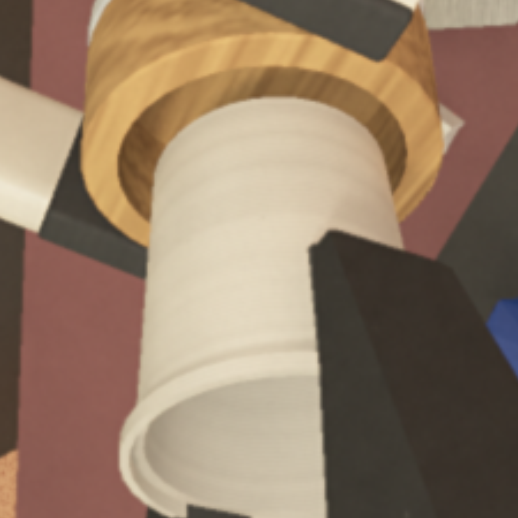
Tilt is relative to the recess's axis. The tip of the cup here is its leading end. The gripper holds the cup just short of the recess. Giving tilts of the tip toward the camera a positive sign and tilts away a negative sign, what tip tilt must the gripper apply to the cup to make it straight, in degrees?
+5°

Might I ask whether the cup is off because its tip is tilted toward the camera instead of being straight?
No

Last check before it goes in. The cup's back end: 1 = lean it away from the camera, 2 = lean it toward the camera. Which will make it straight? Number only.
1

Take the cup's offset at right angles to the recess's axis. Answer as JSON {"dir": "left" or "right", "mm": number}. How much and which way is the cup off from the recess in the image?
{"dir": "right", "mm": 0.9}

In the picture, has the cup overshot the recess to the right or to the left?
It has overshot to the right.

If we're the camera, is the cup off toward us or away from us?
toward us

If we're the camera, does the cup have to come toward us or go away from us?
away from us

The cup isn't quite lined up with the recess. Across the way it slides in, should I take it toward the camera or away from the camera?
away
